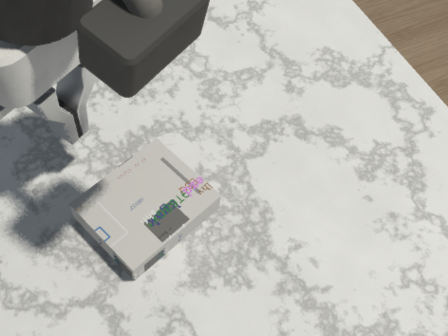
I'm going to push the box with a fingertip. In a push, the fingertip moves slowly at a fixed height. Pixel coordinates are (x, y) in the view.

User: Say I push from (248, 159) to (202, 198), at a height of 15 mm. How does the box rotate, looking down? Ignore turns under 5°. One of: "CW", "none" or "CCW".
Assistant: CW
